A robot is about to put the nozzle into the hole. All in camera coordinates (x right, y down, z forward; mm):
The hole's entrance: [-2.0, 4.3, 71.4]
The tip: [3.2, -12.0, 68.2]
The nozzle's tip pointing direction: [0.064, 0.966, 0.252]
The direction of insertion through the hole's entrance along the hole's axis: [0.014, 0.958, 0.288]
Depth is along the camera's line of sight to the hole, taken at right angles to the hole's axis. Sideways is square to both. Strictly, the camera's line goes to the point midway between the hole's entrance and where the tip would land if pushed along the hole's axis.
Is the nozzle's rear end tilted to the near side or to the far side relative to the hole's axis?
far side
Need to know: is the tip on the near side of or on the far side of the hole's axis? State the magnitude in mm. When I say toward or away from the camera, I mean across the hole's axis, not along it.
1.7 mm to the far side
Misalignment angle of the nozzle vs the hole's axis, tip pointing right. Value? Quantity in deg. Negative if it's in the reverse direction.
+3
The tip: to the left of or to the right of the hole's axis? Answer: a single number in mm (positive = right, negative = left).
+5.4
